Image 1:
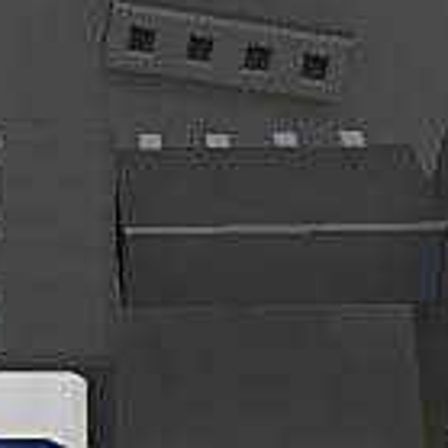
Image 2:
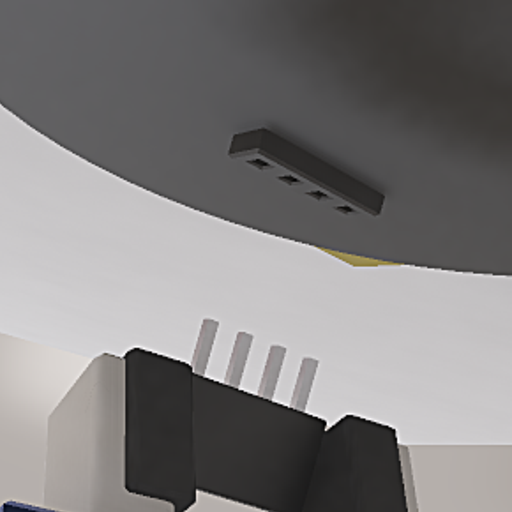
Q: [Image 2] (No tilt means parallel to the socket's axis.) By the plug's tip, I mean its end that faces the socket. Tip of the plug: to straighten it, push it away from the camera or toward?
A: Toward
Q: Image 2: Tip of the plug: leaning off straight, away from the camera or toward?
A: Away
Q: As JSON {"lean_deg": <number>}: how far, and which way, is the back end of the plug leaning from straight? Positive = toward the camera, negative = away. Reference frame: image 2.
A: {"lean_deg": 2}
